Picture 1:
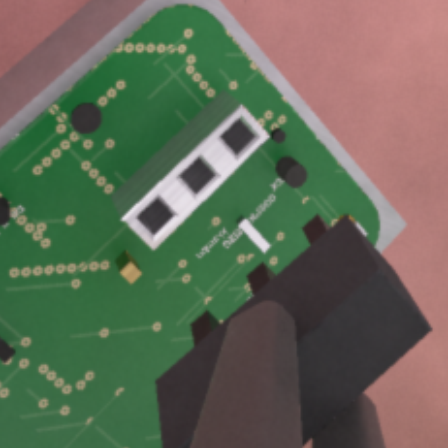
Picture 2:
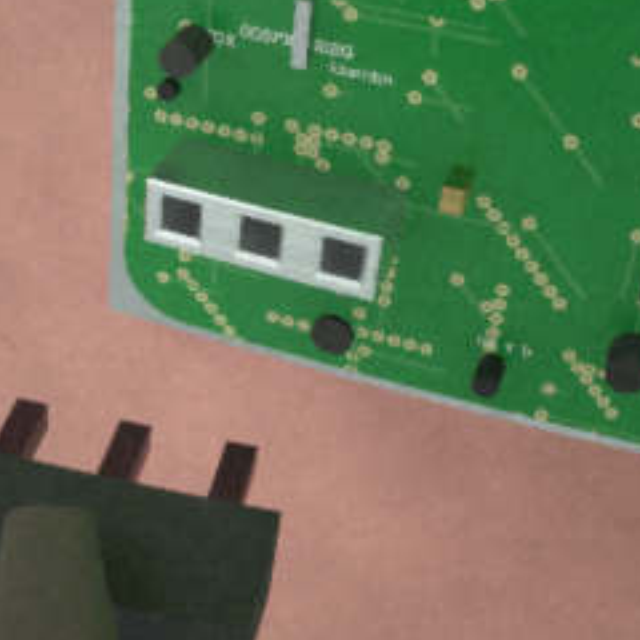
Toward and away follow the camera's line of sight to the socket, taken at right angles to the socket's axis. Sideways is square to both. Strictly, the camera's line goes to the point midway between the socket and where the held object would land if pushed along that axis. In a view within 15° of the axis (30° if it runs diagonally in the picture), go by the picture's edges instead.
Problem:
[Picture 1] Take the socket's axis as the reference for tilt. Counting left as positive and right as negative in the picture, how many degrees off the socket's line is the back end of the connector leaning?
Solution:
8°
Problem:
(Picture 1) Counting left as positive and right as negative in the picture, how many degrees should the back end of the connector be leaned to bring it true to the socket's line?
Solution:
-8°
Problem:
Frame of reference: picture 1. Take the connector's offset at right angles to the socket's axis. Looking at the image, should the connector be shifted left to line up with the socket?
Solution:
No
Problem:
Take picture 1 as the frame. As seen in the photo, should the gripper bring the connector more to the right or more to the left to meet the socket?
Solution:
It should bring it more to the right.
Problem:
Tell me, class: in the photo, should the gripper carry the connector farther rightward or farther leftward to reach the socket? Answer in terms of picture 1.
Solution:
It should carry it farther rightward.
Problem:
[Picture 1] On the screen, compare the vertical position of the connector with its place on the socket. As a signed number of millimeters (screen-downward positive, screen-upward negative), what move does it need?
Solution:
-1.7 mm
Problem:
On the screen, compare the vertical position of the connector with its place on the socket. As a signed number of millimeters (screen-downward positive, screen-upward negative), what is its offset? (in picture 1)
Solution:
+1.7 mm
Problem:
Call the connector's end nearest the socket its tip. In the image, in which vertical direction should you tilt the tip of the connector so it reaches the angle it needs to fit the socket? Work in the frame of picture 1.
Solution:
Down
